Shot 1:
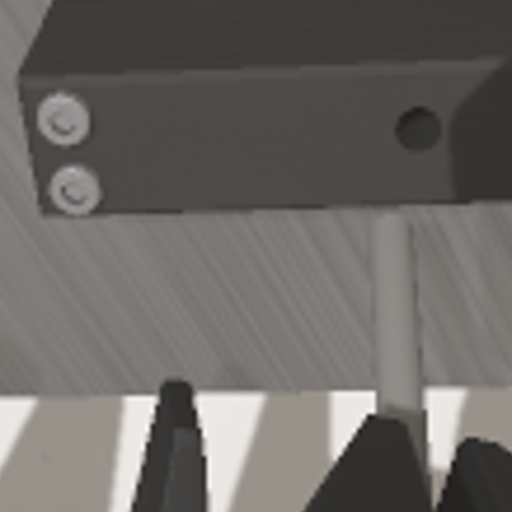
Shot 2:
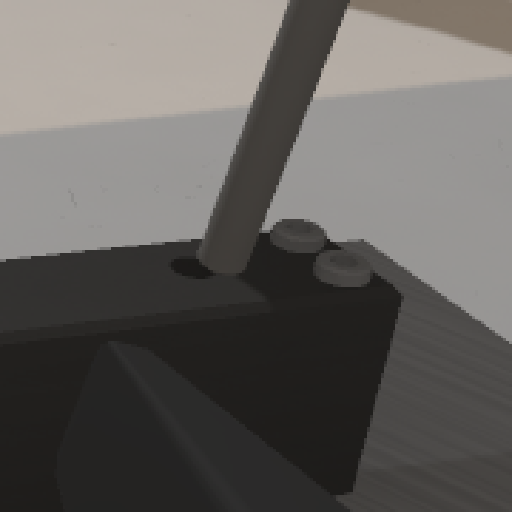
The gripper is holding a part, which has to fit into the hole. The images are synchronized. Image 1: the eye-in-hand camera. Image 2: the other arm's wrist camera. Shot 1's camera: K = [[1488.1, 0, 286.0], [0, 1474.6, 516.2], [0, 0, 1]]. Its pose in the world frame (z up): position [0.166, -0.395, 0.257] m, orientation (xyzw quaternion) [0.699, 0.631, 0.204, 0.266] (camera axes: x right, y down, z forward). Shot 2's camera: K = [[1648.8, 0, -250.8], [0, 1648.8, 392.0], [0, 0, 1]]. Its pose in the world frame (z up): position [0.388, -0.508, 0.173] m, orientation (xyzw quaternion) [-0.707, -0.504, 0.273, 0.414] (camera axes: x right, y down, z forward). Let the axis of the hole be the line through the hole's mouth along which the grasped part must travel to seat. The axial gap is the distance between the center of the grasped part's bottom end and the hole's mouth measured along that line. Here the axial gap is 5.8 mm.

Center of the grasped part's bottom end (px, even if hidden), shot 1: (390, 229)
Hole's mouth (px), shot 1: (418, 129)
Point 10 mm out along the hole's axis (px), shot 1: (420, 166)
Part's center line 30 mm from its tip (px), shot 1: (400, 406)
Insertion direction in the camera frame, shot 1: [0.05, -0.63, 0.78]
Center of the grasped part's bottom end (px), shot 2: (220, 263)
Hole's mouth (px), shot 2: (193, 267)
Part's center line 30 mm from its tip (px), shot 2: (312, 20)
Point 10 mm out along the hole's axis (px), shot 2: (207, 189)
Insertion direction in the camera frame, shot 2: [-0.03, 0.86, 0.51]
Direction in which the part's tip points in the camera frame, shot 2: [-0.12, 0.75, 0.65]
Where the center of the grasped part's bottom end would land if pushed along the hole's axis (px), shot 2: (211, 309)
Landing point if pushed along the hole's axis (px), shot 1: (390, 207)
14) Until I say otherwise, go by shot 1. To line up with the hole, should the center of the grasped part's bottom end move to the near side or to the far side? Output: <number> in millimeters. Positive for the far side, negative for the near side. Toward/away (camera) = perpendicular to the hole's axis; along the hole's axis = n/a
-10.1
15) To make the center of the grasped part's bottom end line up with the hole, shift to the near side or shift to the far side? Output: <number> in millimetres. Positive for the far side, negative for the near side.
-10.1
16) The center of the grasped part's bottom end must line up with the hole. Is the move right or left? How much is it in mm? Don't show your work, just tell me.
Right, 3.6 mm
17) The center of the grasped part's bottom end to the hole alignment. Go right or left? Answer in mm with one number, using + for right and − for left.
3.6
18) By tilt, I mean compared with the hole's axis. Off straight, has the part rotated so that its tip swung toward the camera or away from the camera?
Toward the camera
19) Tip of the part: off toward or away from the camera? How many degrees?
Toward, 11°
